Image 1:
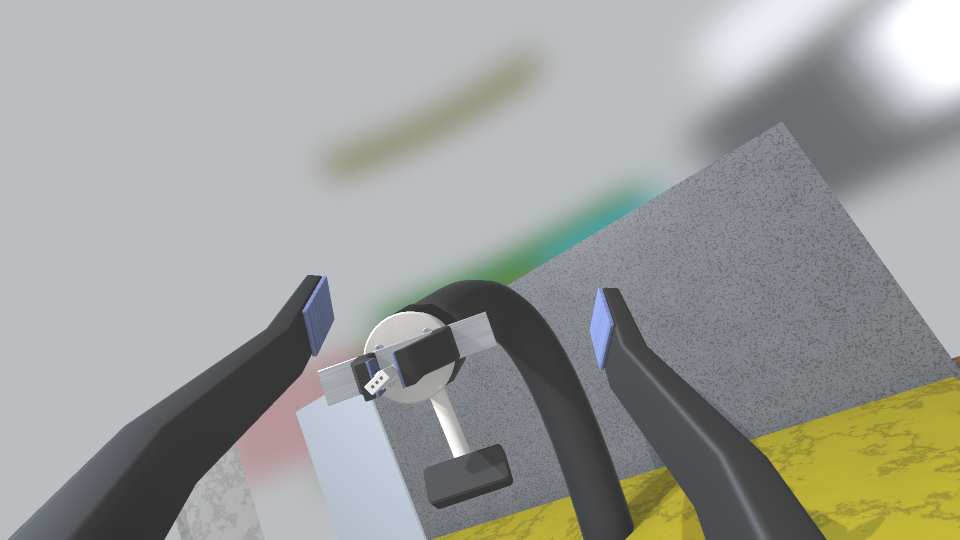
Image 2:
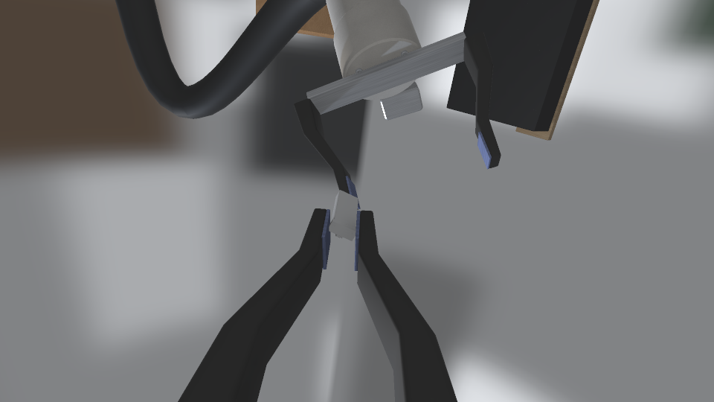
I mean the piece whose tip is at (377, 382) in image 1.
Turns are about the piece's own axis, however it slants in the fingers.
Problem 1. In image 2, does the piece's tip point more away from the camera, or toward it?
Away

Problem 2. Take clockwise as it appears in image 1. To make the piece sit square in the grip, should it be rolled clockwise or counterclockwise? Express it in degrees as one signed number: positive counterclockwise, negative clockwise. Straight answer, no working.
-26

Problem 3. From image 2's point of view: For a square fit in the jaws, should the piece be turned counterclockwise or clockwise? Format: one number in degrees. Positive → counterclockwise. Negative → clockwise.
26

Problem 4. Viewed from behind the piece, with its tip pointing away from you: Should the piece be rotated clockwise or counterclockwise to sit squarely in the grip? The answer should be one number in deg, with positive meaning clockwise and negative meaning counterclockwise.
-26

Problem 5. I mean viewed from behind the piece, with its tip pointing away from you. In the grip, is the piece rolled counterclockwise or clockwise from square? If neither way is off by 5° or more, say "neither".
Clockwise
